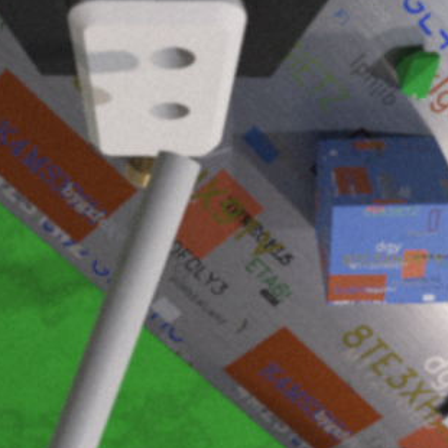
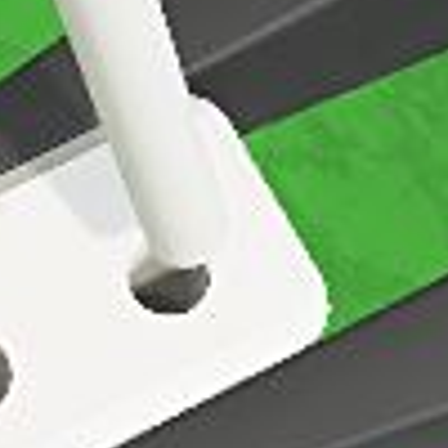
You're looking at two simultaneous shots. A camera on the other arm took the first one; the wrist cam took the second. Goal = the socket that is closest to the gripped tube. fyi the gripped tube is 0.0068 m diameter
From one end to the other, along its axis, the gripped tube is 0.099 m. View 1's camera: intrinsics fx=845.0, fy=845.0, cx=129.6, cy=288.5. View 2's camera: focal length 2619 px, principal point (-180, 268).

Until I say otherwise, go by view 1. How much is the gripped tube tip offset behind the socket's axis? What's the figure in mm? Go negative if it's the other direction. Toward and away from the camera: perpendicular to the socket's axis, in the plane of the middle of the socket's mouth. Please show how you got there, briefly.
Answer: View 1: tip at (179, 159), socket at (172, 58)
View 2: tip at (187, 231), socket at (168, 276)
Let g be the gap along the axis, d the offset away from view 1's camera, and s the offset to the right in view 1
s ≈ 1.1 mm
In view 1 it looks 14.7 mm out along the axis: 0.88 g + 0.47 d = 14.7
In view 2 it looks 3.9 mm out along the axis: 0.32 g - 0.7 d - 0.64 s = 3.9
Solving: g = 16.2 mm, d = 0.9 mm
So: 0.9

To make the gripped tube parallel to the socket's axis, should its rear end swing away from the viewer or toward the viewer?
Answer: toward

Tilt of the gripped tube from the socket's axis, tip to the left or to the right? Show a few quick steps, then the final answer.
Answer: Tip at (179, 159)
30 mm back along its center line: (109, 346)
If it were straight, that would be at (177, 357)
The difference has a component of 68.9 px to the left
At about 6.86 px/mm, that's 68.9 / 6.86 = 10.0 mm
Its rear end leans asin(10.0 / 30) = 19° that way, so its tip points to the right
So: right

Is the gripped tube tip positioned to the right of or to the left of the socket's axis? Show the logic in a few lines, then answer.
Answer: Tip at (179, 159), socket at (172, 58)
Gap along the axis ≈ 16.2 mm
Pushed straight in, it lands at (179, 60)
Its miss has a component of 7.3 px to the right
Scale that way ≈ 6.48 px/mm
Offset = 7.3 / 6.48 = 1.1 mm
So: right

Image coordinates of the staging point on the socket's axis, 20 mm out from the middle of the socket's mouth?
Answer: (171, 181)

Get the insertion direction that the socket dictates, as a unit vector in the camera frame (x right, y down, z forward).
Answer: [0.02, -0.98, 0.22]

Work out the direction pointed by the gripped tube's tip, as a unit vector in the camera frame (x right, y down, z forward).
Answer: [0.35, -0.94, 0.07]

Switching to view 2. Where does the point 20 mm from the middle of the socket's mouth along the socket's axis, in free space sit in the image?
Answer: (192, 200)

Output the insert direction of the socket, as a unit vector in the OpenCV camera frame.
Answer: [0.03, 0.30, 0.95]

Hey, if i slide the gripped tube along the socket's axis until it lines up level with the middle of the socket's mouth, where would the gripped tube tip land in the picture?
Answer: (167, 291)

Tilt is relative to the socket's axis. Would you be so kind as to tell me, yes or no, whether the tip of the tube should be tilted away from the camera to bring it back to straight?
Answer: Yes

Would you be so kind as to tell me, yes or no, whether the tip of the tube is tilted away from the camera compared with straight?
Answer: No
